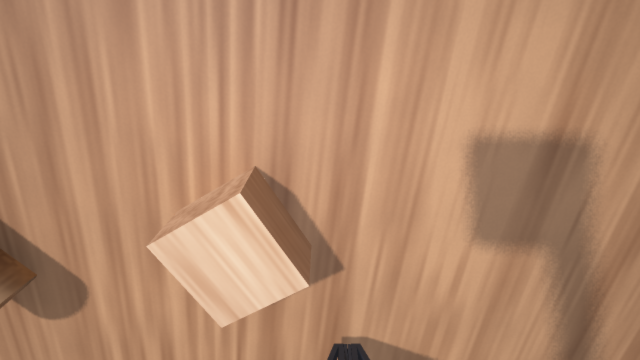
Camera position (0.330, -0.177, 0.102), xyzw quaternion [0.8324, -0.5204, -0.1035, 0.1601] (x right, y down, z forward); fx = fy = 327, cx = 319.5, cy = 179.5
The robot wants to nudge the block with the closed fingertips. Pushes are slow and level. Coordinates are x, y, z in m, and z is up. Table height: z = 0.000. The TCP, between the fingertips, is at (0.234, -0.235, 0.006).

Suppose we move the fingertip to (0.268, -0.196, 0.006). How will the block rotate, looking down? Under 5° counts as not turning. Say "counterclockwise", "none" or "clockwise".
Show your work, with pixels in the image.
The push goes from (346, 348) to (294, 248).
In the image, it goes mostly up.
The center of mass is at (238, 245). Projected to the push's height, it's at (242, 237).
The push's line passes right of the center of mass.
Pushing up, right of the center of mass, turns it counterclockwise.
Answer: counterclockwise
